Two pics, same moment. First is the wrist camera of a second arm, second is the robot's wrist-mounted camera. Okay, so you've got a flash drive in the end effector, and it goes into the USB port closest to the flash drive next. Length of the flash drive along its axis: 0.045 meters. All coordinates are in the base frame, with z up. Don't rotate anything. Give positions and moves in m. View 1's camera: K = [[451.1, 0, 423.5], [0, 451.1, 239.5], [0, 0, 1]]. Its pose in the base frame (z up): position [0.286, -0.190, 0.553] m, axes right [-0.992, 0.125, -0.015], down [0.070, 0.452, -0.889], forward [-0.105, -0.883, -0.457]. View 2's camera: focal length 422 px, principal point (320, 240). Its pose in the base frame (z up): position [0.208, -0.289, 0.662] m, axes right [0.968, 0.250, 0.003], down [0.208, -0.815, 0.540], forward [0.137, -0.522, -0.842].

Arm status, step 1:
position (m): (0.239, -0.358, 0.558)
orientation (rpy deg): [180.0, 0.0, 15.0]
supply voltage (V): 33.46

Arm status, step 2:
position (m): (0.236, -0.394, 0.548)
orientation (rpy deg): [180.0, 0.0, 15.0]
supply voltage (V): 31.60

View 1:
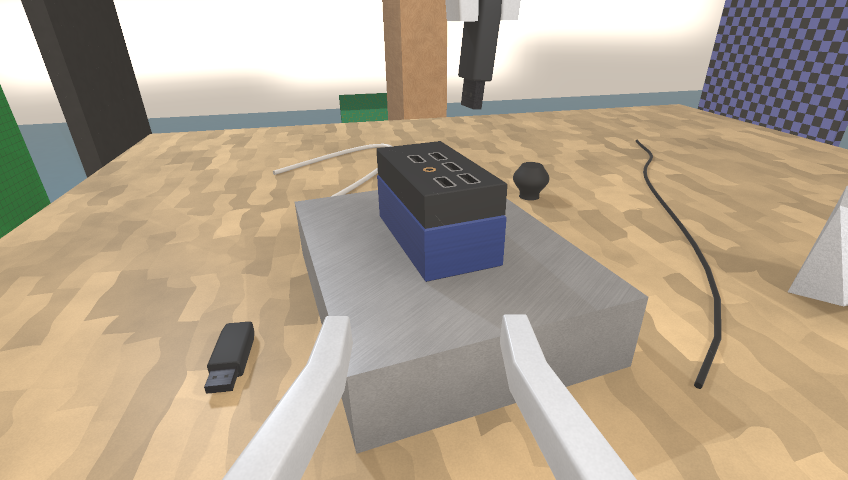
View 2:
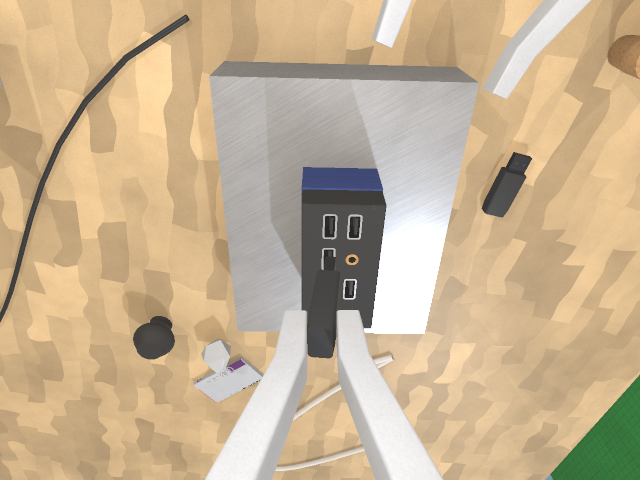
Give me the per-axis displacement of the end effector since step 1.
(-0.003, -0.036, -0.010)
